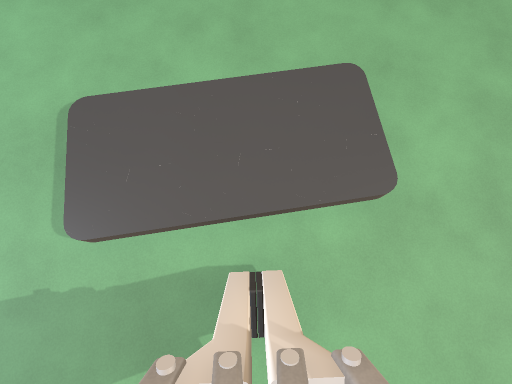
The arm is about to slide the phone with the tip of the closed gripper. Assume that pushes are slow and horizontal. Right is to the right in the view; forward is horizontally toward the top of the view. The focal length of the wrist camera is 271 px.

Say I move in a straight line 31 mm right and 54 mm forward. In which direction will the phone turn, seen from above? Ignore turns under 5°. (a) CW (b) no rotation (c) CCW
c

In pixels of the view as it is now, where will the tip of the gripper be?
(320, 173)

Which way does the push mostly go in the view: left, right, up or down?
up
